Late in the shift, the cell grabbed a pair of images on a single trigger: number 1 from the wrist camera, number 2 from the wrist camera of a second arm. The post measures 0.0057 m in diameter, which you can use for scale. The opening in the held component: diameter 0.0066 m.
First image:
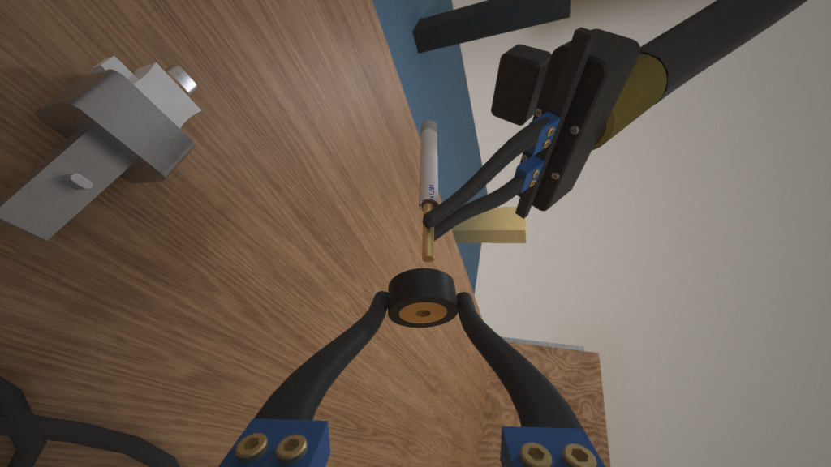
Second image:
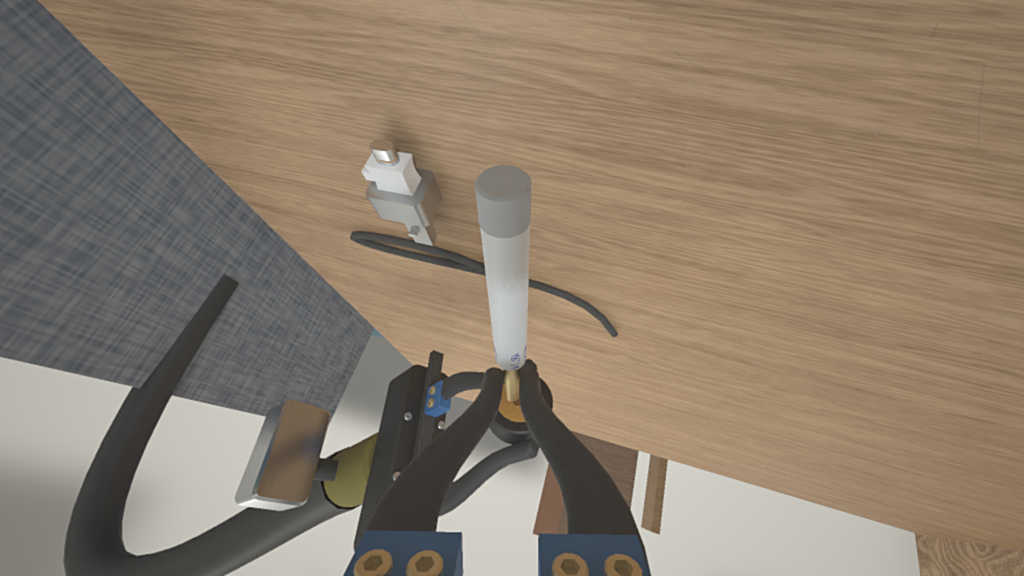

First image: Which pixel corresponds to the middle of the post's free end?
(428, 259)
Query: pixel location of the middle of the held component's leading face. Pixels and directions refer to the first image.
(421, 285)
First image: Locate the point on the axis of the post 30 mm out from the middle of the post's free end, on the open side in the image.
(427, 320)
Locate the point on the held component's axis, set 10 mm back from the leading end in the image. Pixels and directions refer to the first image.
(422, 305)
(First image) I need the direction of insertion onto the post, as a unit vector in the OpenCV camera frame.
[0.03, -0.80, 0.60]
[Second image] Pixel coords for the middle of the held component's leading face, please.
(519, 399)
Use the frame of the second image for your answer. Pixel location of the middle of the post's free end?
(512, 394)
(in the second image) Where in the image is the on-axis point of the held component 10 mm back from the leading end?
(518, 409)
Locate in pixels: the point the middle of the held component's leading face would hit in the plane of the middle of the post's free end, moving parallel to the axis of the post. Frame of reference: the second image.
(519, 388)
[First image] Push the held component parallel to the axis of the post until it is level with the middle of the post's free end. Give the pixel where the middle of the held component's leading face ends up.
(421, 262)
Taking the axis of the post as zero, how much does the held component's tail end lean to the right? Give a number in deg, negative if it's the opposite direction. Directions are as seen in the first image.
+4
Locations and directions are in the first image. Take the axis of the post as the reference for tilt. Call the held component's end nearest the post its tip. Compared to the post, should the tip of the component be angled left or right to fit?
Right.
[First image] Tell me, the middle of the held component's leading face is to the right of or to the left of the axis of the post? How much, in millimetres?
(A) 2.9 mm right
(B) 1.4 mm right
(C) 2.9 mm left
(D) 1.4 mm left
C
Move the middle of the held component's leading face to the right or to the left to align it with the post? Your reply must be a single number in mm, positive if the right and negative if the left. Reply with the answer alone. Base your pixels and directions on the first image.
+2.9
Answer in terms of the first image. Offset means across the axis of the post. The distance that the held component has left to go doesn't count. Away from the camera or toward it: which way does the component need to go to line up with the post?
toward
